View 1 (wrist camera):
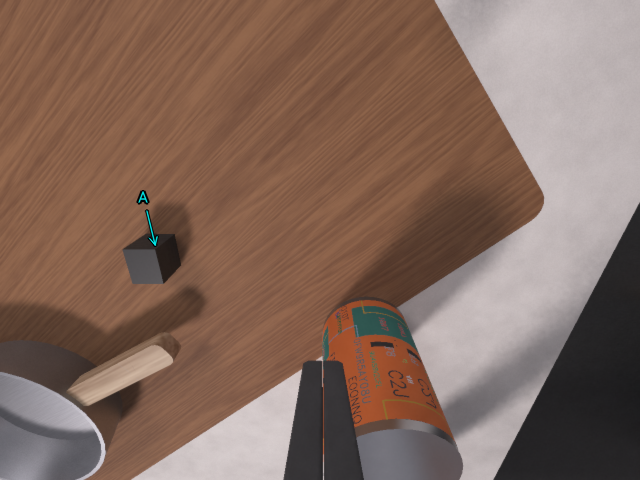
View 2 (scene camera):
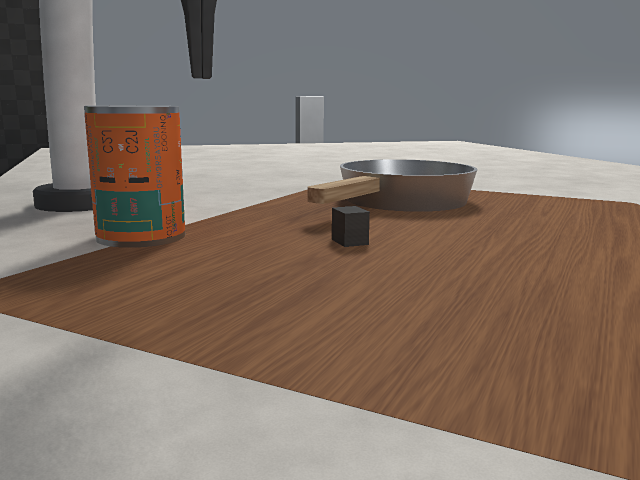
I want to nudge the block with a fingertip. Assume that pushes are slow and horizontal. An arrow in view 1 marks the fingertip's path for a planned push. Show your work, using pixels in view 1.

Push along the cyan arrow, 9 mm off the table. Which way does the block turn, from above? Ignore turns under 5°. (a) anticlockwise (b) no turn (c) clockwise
Center of mass: (154, 258)
Path: (146, 210) to (155, 245)
The line of the push goes through the center of mass.
That leaves almost no lever to turn it.
Answer: b
